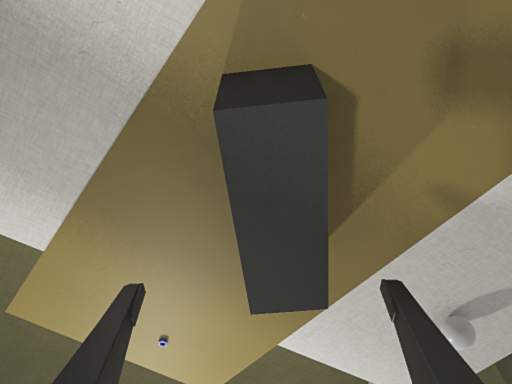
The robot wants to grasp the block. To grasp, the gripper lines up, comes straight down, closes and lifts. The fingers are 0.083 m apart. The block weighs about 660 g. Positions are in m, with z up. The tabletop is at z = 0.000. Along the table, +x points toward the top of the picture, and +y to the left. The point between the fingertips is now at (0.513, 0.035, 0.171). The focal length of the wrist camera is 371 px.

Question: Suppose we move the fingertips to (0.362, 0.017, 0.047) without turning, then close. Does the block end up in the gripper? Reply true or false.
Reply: false

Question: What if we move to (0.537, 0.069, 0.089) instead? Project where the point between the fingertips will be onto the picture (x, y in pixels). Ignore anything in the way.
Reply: (192, 127)

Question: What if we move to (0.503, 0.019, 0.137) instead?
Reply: (296, 243)
